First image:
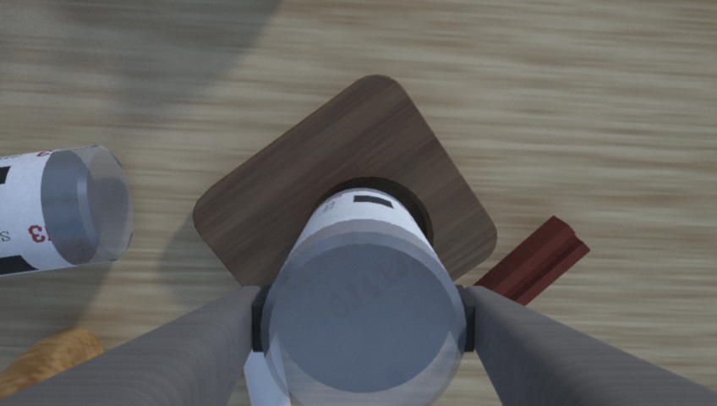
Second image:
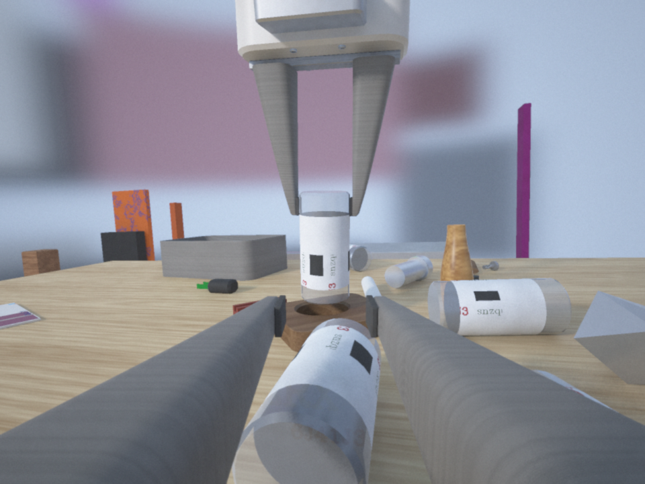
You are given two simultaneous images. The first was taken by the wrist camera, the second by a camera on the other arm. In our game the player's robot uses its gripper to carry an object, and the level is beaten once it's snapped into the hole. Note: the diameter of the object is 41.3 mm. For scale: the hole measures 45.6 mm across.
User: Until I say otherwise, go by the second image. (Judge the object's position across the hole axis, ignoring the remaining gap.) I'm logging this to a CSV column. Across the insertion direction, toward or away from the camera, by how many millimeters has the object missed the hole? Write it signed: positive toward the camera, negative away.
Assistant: 2.3
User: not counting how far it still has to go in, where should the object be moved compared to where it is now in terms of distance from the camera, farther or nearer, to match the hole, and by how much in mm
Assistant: farther, 2.3 mm
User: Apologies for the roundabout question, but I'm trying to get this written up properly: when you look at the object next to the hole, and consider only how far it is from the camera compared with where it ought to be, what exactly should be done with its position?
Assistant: Move it farther from the camera
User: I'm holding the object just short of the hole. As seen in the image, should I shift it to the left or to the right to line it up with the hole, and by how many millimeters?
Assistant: To the left, 3.0 mm
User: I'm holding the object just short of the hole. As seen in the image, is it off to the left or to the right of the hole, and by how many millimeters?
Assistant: To the right, 3.0 mm
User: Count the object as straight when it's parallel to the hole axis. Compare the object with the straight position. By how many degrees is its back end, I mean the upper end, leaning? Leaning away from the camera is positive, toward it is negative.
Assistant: -7°
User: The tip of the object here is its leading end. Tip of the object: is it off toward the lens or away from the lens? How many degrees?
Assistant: Away from the lens, 7°
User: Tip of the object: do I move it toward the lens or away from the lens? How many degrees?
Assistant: Toward the lens, 7°
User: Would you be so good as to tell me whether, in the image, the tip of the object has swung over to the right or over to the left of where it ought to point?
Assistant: It has swung 2° over to the left.
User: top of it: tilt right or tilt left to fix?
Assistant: left
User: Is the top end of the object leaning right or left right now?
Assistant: Right
